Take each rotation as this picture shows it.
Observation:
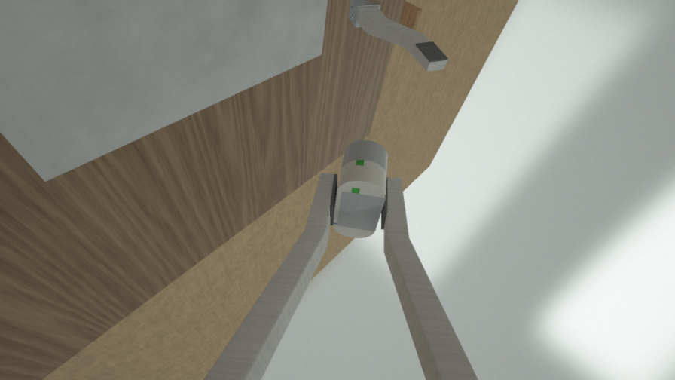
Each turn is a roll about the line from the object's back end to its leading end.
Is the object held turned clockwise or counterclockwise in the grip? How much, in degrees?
clockwise, 5 deg
